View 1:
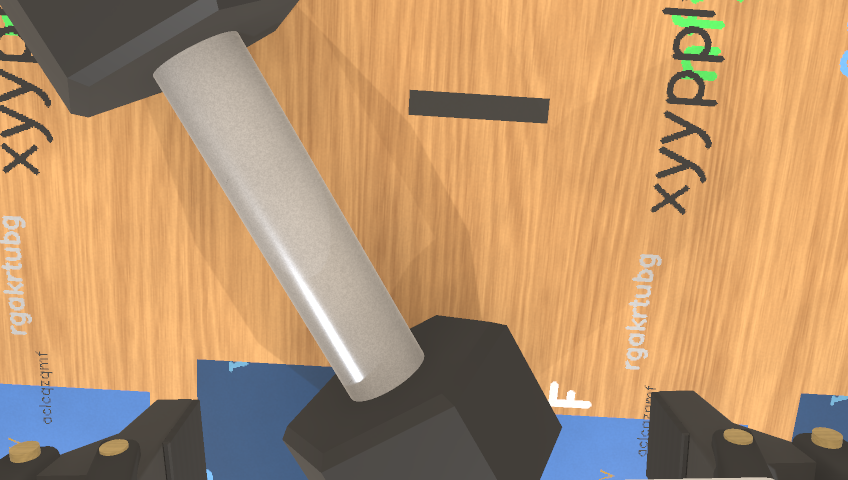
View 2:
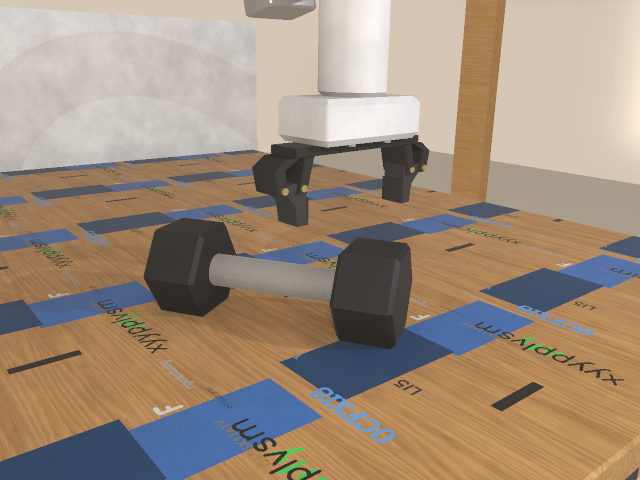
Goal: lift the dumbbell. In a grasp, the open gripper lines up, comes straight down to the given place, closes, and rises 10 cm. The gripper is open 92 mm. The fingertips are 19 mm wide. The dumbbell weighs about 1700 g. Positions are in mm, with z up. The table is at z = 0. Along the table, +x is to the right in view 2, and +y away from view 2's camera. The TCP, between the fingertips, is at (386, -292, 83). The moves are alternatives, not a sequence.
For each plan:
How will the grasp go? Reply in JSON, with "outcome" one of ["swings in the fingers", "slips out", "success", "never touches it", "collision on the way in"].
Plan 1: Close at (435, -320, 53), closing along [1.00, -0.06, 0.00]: {"outcome": "collision on the way in"}
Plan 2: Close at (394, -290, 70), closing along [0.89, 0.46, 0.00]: {"outcome": "never touches it"}
